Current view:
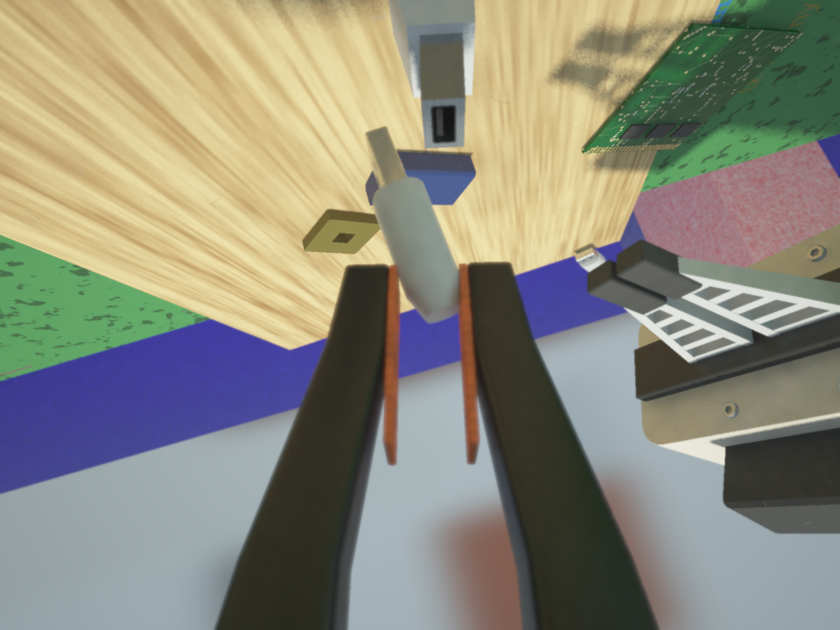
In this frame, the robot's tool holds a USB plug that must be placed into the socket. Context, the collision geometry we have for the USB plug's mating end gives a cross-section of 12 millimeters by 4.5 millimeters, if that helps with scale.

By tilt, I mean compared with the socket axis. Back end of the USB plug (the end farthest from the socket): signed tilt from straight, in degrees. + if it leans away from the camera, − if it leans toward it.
2°
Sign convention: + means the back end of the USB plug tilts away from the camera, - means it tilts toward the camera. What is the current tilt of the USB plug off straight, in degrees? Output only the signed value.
+2
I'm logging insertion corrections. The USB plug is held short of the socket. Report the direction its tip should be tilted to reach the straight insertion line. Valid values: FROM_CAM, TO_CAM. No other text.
FROM_CAM
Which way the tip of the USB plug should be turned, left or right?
It should be turned to the right.
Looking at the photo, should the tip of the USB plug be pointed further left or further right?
It should be pointed further right.
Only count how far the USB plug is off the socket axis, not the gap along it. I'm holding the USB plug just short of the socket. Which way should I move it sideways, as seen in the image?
Right.
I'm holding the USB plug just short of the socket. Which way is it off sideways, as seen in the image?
Left.
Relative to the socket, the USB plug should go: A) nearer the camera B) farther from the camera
B
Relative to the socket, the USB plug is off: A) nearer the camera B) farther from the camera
A
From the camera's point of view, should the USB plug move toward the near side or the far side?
Toward the far side.
